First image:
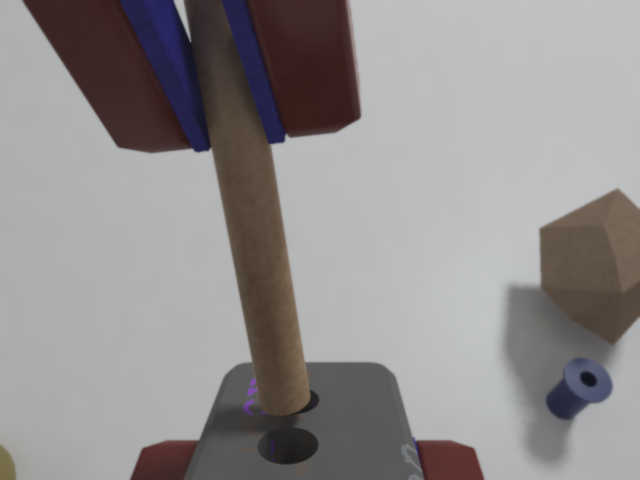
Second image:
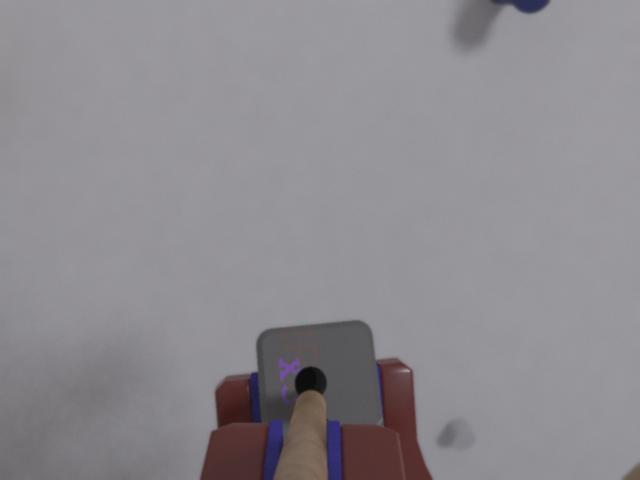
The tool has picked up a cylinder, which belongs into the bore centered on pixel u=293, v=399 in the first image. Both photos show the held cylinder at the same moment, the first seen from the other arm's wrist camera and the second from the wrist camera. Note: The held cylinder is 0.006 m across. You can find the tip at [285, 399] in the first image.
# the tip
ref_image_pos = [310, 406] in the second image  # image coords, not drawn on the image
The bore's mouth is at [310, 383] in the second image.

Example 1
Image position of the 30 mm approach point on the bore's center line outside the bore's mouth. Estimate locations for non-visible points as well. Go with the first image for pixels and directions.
[289, 164]
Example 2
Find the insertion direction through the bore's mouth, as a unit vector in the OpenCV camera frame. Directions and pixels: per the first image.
[0.00, 0.97, 0.22]
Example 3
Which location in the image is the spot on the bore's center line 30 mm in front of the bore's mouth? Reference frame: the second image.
[329, 392]
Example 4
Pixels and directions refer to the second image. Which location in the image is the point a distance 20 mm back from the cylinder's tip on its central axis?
[307, 429]
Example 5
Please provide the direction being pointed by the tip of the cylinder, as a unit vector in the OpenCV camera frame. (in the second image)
[0.00, 0.13, 0.99]
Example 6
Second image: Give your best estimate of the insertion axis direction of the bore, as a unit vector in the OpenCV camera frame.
[-0.12, 0.22, 0.97]
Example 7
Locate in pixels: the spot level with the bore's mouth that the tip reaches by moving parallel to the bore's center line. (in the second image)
[309, 405]
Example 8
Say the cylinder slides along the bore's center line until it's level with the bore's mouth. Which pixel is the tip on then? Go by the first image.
[285, 418]
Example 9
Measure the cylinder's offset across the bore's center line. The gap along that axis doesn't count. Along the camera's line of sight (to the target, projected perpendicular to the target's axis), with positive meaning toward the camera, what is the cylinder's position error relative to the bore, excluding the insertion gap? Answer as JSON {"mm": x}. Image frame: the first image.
{"mm": 4.2}
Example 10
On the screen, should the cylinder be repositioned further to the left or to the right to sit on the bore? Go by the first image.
It should be repositioned further to the right.
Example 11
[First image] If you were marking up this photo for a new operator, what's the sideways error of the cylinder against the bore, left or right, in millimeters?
Left, 1.0 mm
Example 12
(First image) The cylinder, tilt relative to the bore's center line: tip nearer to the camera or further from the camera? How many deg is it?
4 degrees further
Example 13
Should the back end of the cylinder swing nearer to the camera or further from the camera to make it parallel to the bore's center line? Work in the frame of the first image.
further
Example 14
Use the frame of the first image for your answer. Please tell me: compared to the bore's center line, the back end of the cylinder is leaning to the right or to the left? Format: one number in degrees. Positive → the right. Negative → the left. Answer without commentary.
-7
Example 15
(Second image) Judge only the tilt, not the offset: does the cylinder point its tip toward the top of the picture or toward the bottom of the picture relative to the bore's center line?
up
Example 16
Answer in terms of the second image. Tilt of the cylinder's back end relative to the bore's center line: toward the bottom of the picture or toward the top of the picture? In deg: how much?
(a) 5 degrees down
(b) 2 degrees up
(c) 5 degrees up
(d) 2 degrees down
a
